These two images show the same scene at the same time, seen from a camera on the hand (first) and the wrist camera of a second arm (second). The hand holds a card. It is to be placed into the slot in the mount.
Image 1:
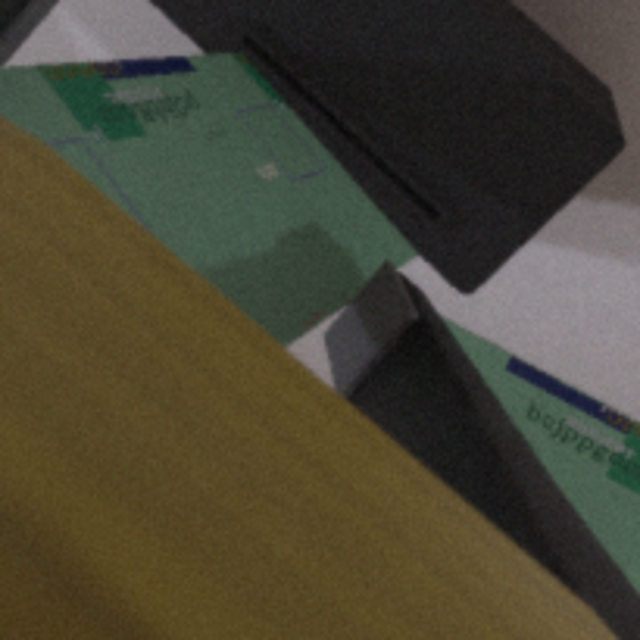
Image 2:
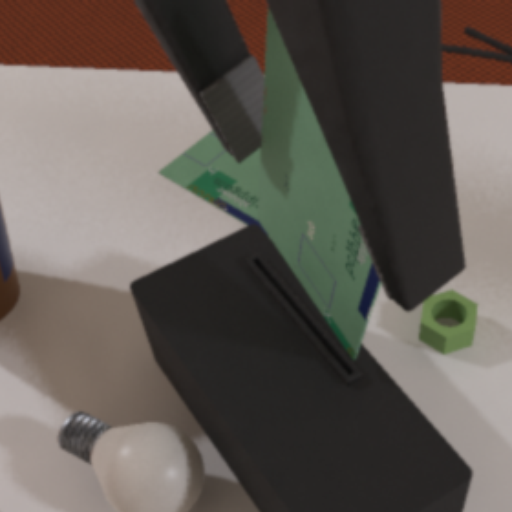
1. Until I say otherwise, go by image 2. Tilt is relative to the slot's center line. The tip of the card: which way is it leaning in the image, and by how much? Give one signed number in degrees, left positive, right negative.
7°
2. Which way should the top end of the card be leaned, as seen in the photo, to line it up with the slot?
Left
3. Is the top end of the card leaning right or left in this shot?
Right.
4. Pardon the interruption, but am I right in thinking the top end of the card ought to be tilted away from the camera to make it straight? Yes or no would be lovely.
Yes
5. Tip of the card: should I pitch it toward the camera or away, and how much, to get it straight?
Toward, 13°
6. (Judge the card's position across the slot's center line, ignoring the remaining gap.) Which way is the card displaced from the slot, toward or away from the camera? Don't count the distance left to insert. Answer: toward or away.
away
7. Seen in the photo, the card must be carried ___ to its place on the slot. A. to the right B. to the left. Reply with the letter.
B
